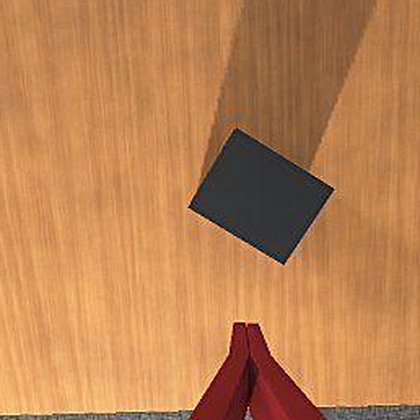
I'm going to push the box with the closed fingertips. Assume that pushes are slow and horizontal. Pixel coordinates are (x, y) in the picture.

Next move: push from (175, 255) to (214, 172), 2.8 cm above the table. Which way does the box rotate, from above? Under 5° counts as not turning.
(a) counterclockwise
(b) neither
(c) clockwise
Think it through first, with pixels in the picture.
In the picture, it goes mostly up.
The center of mass is at (255, 190).
The push's line passes left of the center of mass.
Pushing up, left of the center of mass, turns it clockwise.
Answer: c
